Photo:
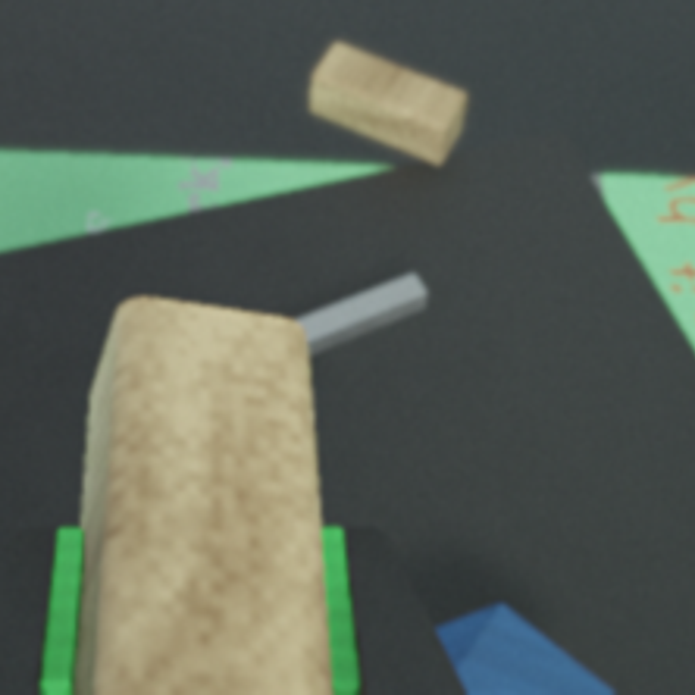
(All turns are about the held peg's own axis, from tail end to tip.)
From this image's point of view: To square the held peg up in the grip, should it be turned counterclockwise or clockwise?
Counterclockwise
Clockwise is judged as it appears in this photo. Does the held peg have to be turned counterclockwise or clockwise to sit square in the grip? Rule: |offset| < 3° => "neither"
Counterclockwise
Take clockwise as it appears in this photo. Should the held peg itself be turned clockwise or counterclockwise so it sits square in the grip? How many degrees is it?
Counterclockwise, 13°
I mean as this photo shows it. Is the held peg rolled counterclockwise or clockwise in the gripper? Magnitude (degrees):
Clockwise, 13°
